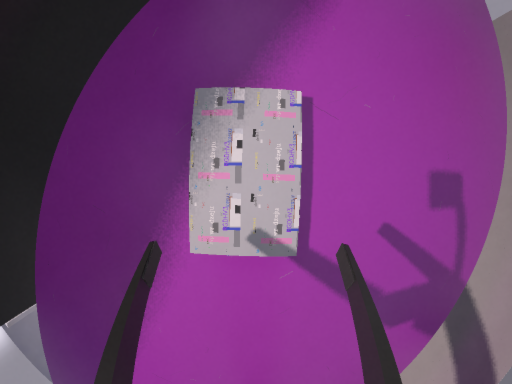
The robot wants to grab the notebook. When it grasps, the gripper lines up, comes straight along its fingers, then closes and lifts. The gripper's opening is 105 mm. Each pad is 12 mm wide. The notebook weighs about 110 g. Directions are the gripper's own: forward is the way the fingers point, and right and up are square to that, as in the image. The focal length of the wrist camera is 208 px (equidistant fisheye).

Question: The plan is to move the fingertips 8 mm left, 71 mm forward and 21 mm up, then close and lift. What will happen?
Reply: The fingers miss it, and close on air.
